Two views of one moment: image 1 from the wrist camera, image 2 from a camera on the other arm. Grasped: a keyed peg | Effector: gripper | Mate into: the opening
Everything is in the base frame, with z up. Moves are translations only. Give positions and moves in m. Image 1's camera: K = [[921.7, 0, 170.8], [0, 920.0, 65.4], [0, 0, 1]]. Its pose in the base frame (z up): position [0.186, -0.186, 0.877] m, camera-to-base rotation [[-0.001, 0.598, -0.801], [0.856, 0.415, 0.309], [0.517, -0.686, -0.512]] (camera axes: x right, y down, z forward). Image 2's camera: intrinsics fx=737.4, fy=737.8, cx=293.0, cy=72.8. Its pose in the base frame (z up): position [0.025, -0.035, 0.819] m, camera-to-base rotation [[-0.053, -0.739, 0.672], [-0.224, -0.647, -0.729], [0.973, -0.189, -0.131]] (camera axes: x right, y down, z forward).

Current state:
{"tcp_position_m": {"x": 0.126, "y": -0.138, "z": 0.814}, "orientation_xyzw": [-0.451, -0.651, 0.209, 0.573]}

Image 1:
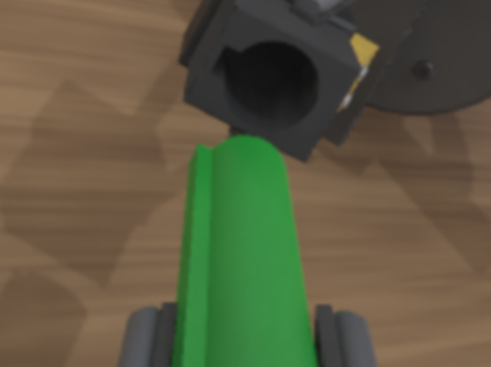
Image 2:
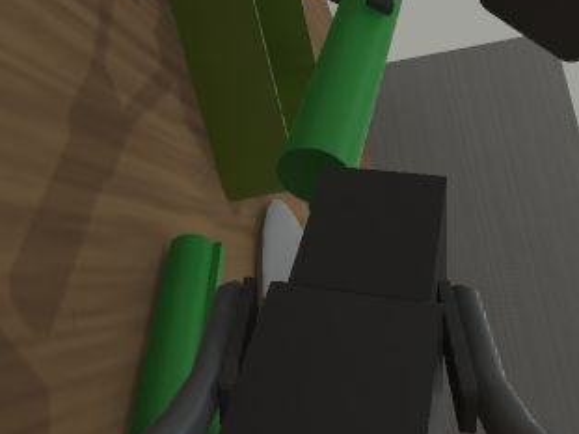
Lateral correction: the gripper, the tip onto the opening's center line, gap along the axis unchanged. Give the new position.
{"x": 0.122, "y": -0.141, "z": 0.825}
